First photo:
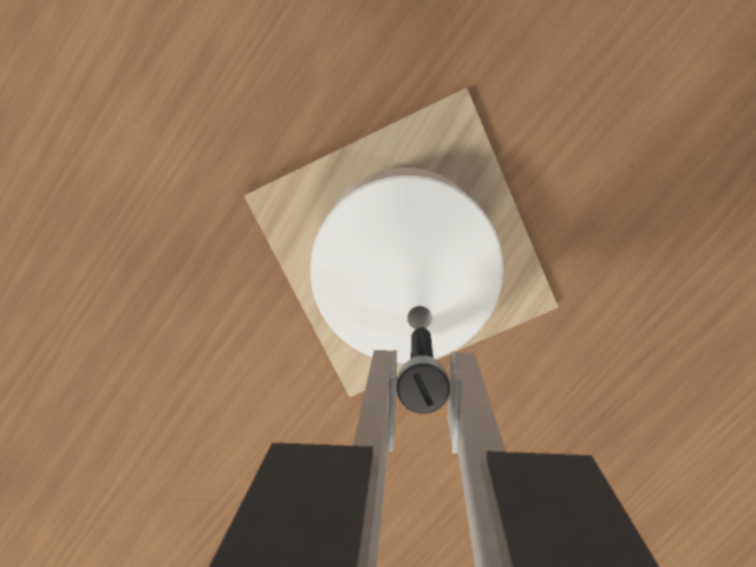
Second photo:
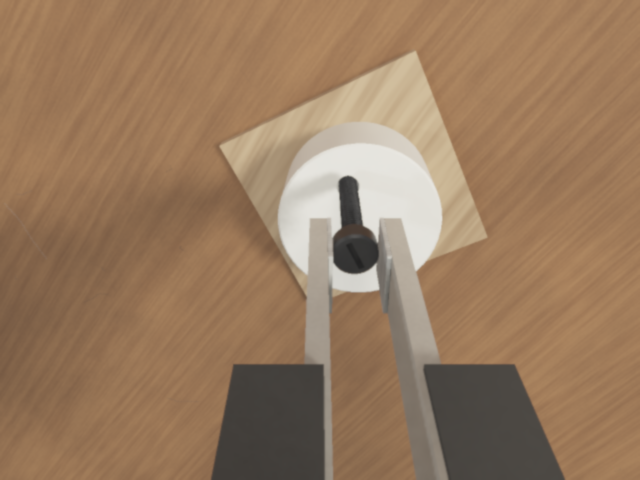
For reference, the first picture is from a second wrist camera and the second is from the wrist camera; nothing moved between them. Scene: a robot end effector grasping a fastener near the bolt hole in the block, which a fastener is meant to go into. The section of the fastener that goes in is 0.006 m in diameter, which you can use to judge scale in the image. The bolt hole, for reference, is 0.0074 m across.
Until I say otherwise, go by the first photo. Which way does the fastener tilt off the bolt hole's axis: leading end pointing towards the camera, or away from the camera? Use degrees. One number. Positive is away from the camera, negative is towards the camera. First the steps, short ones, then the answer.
If it were straight, the fastener would be seen about 20° from end-on
It's seen about 16° from end-on
Its back end leans 20 - 16 = 4° towards the camera, so its leading end points away from the camera
So: 4

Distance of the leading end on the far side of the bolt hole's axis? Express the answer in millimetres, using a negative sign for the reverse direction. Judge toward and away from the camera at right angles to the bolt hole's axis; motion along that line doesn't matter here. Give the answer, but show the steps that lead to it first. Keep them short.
The first photo: leading end at [421, 337], bolt hole at [419, 317]
The second photo: leading end at [347, 183], bolt hole at [348, 186]
Let g be the gap along the axis, d the offset away from the first photo's camera, and s the offset to the right in the first photo
s ≈ -0.4 mm
In the first photo it looks 5.3 mm out along the axis: 0.32 g + 0.95 d = 5.3
In the second photo it looks -0.9 mm out along the axis: 0.36 g - 0.92 d + 0.12 s = -0.9
Solving: g = 6.4 mm, d = 3.4 mm
So: 3.4
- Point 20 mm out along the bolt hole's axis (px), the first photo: [423, 342]
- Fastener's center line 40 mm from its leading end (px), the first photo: [423, 389]
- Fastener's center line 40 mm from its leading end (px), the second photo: [355, 255]
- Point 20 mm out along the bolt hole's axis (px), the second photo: [348, 212]
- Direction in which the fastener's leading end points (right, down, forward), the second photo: [0.00, -0.52, 0.86]
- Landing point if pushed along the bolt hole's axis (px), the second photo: [347, 176]
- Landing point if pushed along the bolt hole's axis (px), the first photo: [420, 329]

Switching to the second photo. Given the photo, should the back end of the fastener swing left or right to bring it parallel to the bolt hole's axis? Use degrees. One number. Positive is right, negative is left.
-2

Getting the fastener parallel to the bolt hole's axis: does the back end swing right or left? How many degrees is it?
Left, 2°
